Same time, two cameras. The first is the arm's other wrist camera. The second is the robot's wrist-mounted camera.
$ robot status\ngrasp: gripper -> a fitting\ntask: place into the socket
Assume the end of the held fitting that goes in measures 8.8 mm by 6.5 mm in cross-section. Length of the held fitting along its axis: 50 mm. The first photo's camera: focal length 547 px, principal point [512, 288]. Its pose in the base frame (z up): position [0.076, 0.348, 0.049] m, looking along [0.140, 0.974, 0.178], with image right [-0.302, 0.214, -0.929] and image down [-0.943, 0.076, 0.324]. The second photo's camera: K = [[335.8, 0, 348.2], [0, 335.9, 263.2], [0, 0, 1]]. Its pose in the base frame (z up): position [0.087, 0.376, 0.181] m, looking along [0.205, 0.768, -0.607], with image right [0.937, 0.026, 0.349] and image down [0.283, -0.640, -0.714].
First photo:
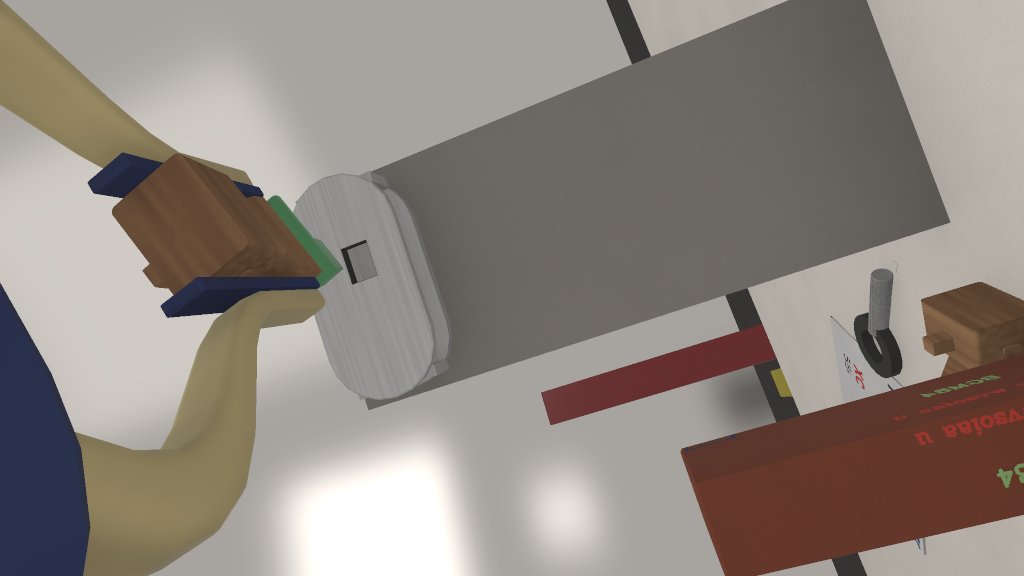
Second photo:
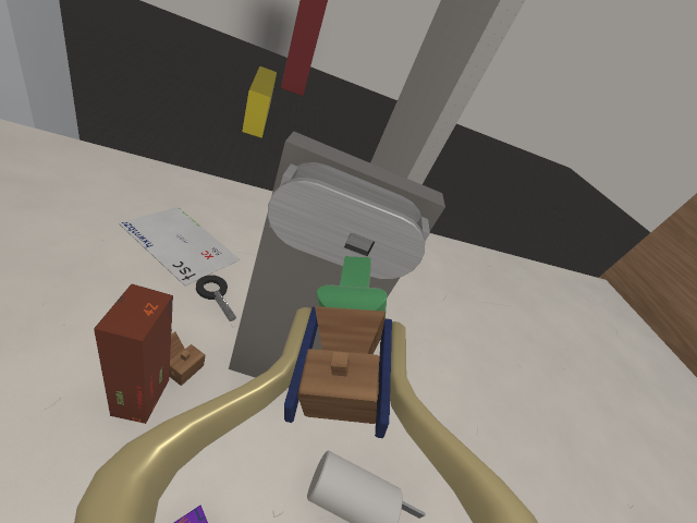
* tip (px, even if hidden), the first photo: [322, 263]
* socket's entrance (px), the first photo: [359, 262]
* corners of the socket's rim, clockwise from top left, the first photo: [341, 249], [365, 240], [377, 274], [352, 284]
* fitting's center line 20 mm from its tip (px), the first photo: [280, 252]
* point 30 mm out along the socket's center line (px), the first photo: [293, 258]
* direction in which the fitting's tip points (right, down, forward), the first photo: [0.08, 0.07, 0.99]
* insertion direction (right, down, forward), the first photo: [0.18, -0.02, 0.98]
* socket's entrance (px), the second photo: [359, 244]
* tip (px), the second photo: [358, 263]
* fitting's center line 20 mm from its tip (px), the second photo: [351, 310]
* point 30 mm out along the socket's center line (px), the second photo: [350, 299]
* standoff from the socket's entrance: 14.3 mm
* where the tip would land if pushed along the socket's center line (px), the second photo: [361, 240]
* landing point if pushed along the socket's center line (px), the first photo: [351, 264]
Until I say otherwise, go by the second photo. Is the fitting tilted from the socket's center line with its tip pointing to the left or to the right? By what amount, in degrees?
1.1 degrees left
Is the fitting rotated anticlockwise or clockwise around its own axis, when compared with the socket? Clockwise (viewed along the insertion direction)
anticlockwise
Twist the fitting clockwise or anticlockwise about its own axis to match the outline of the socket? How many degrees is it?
21.8 degrees clockwise
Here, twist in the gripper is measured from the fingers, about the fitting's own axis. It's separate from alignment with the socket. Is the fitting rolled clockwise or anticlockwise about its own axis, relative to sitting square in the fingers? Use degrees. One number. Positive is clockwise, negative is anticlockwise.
-7.0
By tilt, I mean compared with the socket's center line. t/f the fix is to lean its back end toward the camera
true
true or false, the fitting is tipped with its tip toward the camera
true
